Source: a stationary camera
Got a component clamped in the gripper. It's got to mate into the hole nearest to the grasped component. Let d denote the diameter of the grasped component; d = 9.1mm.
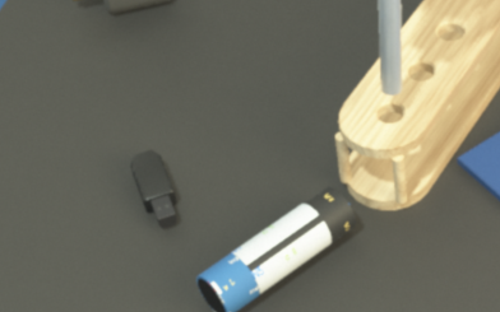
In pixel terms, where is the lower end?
(391, 89)

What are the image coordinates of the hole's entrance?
(390, 112)

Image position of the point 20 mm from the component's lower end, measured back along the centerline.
(390, 49)

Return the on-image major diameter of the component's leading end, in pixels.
21

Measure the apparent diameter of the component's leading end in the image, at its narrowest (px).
13

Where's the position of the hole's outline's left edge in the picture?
(376, 113)

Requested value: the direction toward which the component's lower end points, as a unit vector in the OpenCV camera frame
[0.04, 0.81, 0.58]

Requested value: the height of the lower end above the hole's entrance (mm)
14.2

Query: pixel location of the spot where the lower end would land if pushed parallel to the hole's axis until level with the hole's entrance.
(393, 112)

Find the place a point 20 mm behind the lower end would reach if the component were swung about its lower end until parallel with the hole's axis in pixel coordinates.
(388, 54)

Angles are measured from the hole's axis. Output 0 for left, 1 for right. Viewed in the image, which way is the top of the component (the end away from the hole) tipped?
1

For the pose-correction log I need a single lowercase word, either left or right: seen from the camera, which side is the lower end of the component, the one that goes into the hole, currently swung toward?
left

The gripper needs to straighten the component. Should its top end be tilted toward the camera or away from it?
toward

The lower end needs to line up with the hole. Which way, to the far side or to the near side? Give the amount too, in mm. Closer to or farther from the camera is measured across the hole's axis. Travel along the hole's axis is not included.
0.3 mm to the far side
